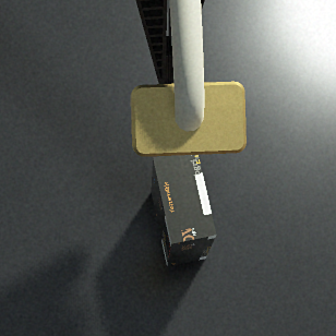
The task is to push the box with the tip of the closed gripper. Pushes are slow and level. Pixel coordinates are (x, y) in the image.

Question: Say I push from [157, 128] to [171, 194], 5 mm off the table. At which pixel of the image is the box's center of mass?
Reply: [181, 211]

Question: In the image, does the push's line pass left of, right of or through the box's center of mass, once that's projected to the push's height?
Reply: Through it

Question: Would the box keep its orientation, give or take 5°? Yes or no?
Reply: Yes
